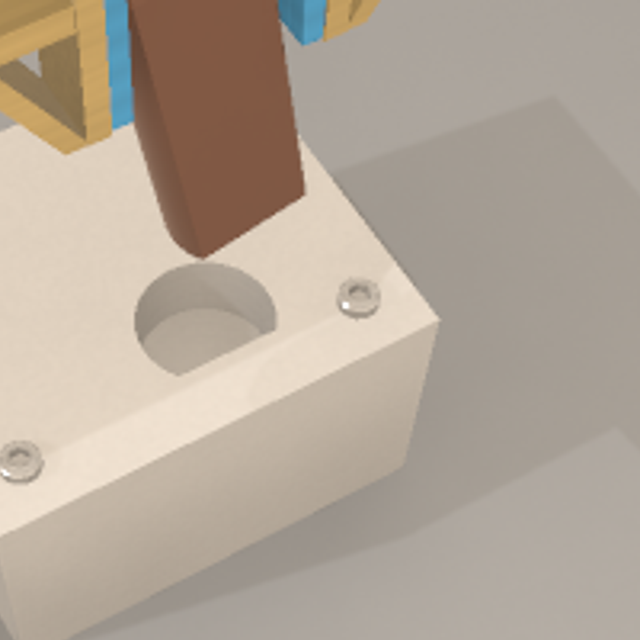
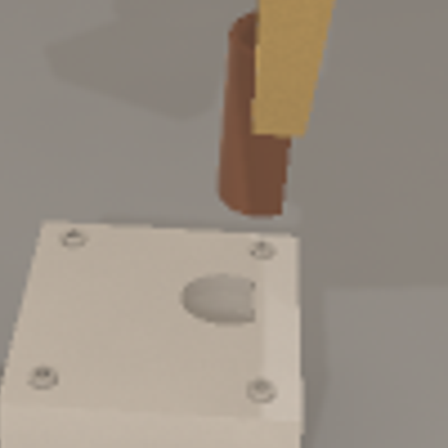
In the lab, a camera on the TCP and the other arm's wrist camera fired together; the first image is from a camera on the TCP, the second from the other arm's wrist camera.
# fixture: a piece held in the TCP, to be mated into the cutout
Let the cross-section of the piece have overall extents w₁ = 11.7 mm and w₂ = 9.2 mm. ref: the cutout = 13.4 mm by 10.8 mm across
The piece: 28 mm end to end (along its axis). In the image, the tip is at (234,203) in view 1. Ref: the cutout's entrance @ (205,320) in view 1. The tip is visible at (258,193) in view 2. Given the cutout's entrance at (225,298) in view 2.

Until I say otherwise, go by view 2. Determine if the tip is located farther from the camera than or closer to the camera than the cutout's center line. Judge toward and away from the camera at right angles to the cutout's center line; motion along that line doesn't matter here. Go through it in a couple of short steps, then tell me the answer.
View 2: tip at (258,193), cutout at (225,298)
View 1: tip at (234,203), cutout at (205,320)
Let g be the gap along the axis, d the offset away from view 2's camera, and s the offset to the right in view 2
s ≈ 3.4 mm
In view 2 it looks 15.2 mm out along the axis: 0.83 g + 0.56 d - 0.01 s = 15.2
In view 1 it looks 2.2 mm across the axis (right is positive): 0.87 d + 0.49 s = 2.2
Solving: g = 17.9 mm, d = 0.6 mm
Answer: Farther

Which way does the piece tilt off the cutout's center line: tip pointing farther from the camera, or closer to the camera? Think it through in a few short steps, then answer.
If it were straight, the piece would be seen about 61° from end-on
It's seen about 49° from end-on
Its top leans 61 - 49 = 12° closer to the camera, so its tip points farther from the camera
Answer: Farther

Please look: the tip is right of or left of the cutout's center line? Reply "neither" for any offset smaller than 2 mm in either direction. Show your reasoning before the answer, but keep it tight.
Tip at (258,193), cutout at (225,298)
Gap along the axis ≈ 17.9 mm
Pushed straight in, it lands at (249,298)
Its miss has a component of 23.3 px right
Scale that way ≈ 6.78 px/mm
Offset = 23.3 / 6.78 = 3.4 mm
Answer: Right

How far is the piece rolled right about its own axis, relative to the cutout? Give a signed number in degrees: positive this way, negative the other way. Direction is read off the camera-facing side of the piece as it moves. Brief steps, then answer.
Across its tip, its midline runs from (230,191) to (285,195)
Matched to the cutout, that would run from (230,191) to (285,195)
So it's rolled about 0°
Answer: 0
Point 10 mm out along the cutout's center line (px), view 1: (206,245)
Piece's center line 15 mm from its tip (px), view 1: (203,70)
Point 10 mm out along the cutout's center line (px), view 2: (230,241)
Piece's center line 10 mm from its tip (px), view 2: (263,137)
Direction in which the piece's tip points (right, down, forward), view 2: [-0.11, 0.64, 0.76]
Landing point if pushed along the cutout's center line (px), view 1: (229,344)

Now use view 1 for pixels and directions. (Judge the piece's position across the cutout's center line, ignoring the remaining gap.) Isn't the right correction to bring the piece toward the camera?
No

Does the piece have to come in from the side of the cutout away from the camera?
No

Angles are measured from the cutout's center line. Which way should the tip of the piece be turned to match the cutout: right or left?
Left

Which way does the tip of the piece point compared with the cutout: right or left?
Right
